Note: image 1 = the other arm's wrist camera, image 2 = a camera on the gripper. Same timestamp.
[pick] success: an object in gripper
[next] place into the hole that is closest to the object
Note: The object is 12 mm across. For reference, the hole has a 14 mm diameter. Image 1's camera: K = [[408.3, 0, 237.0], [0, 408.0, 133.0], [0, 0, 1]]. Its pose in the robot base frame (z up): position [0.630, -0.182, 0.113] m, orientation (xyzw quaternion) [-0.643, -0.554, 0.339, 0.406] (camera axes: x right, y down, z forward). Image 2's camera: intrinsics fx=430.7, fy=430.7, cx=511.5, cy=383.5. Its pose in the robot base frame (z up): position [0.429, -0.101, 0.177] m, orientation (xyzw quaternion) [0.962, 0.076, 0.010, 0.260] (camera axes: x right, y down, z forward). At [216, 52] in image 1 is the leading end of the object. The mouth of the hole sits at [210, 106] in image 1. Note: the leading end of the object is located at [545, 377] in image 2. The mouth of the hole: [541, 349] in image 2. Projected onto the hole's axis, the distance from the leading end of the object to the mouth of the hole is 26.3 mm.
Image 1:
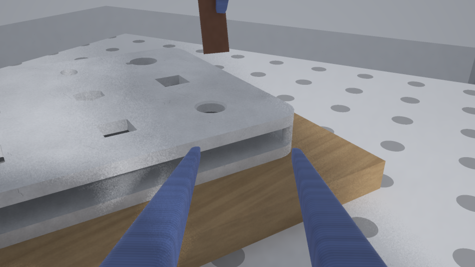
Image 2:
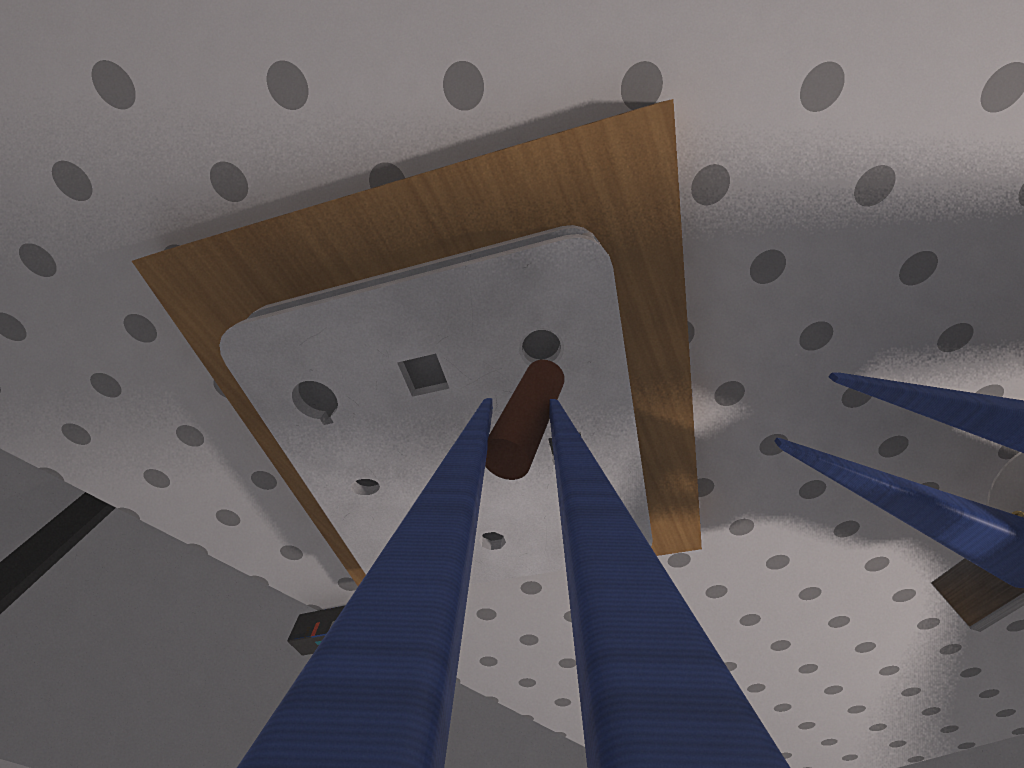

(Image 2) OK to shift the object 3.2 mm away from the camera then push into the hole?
Not yet. Swing the object's rear end 16.3° right, pivoting on its tip. Then make that move, and guide it straight in.

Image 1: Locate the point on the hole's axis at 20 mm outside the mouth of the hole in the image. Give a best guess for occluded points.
[210, 66]

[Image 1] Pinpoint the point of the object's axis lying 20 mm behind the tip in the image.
[212, 8]

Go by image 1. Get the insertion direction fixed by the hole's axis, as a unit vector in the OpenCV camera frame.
[-0.01, 0.90, 0.44]

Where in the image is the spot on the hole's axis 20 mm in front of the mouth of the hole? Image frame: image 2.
[544, 376]

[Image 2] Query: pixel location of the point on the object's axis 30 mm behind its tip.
[516, 436]

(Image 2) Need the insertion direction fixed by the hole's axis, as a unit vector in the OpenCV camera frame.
[0.02, -0.50, 0.86]

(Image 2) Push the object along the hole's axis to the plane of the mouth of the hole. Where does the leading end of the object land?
[541, 340]

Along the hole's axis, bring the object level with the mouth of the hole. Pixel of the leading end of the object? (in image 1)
[217, 105]

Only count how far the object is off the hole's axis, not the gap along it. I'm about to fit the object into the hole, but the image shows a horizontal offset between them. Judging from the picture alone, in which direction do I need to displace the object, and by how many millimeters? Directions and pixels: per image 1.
Left, 3.0 mm.

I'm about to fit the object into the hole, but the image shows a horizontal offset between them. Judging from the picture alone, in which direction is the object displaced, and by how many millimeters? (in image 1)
Right, 3.0 mm.
